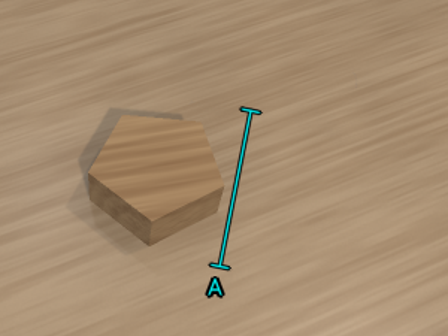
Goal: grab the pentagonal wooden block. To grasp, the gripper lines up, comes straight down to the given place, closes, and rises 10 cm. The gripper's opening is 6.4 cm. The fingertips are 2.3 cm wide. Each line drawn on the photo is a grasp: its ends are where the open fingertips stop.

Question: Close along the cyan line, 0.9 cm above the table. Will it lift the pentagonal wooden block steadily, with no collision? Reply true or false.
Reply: false
